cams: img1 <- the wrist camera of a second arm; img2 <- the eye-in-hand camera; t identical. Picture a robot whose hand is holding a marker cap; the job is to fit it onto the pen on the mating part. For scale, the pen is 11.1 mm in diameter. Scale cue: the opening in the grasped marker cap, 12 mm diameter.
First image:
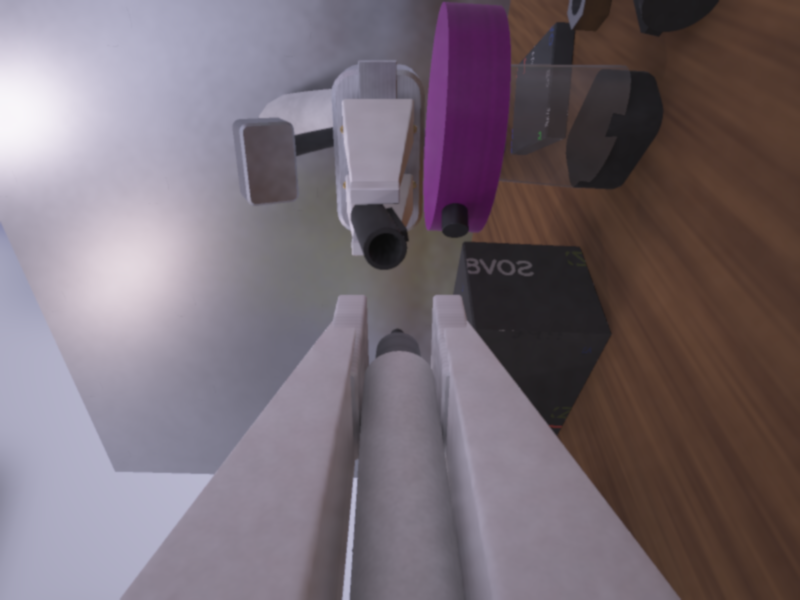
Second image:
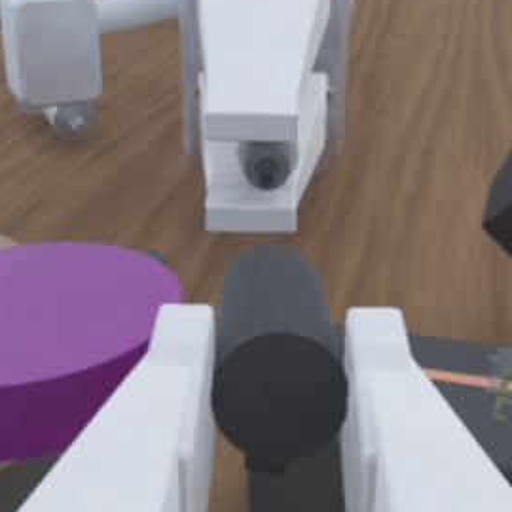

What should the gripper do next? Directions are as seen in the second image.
Tilt the marker cap's back end 10 degrees away from the camera, pivoting on its leading end. Shift the marker cap 1.8 mm left and 3.1 mm away from the camera. Then guide it straight on.
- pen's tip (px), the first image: (397, 334)
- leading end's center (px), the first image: (385, 249)
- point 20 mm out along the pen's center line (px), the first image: (396, 297)
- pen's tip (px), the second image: (266, 180)
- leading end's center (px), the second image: (271, 293)
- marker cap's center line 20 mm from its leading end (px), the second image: (274, 334)
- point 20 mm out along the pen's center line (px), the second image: (264, 214)
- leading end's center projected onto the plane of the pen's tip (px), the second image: (275, 166)
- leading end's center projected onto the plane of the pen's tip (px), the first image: (385, 341)
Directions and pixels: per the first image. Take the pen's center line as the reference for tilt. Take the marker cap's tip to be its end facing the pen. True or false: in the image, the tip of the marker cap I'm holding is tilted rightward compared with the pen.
True
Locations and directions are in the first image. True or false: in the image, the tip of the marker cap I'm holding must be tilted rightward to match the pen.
False
